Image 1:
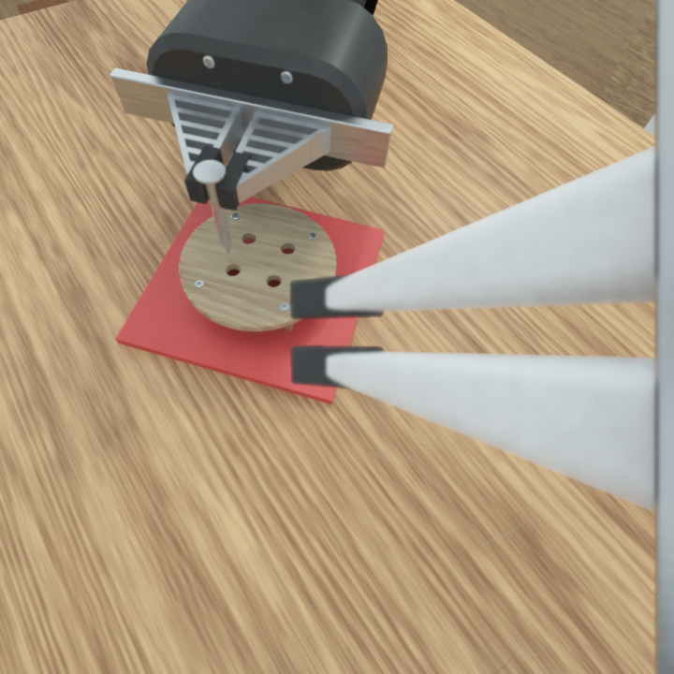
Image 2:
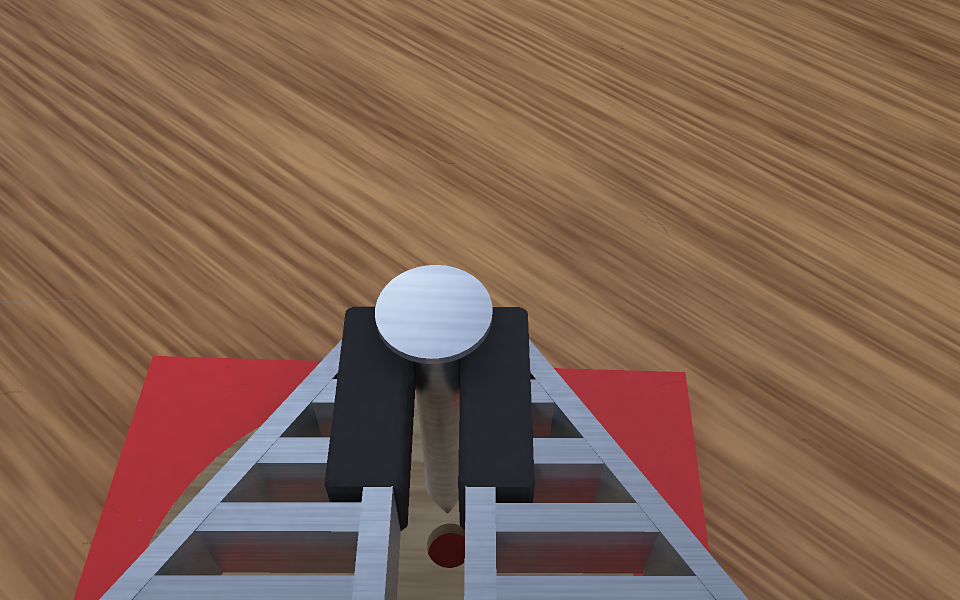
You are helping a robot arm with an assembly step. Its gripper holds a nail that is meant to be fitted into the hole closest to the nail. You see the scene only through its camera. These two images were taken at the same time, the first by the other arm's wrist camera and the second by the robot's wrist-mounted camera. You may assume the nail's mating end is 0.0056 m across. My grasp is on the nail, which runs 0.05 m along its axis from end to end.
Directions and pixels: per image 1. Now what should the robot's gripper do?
It's lined up and straight, so slide it straight in.
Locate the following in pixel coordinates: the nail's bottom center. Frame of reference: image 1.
[228, 253]
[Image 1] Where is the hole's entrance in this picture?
[232, 270]
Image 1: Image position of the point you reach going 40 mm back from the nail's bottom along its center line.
[213, 190]
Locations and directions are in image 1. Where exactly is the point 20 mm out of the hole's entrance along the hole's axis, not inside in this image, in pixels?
[226, 244]
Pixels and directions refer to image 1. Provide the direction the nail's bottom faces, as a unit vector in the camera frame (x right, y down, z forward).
[-0.05, 0.48, 0.87]
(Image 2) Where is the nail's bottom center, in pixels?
[447, 510]
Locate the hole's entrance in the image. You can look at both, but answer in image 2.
[449, 545]
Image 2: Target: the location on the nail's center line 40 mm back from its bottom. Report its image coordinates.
[437, 362]
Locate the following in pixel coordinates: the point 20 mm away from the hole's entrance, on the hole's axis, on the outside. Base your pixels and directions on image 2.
[446, 491]
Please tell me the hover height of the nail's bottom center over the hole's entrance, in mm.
13.4 mm
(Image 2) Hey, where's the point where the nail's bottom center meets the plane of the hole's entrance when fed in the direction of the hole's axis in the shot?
[449, 545]
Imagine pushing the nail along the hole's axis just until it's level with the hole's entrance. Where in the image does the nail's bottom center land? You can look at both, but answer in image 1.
[232, 270]
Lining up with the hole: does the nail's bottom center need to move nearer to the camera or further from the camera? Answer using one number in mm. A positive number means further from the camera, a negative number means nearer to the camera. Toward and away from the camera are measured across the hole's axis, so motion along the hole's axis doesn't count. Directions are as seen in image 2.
0.0
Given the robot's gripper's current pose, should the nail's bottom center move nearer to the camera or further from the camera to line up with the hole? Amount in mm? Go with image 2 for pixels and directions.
0.0 mm
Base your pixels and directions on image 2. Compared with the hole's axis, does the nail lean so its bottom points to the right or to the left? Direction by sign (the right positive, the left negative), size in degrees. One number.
0
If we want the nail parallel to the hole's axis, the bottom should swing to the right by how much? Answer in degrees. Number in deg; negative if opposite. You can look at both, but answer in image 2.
0
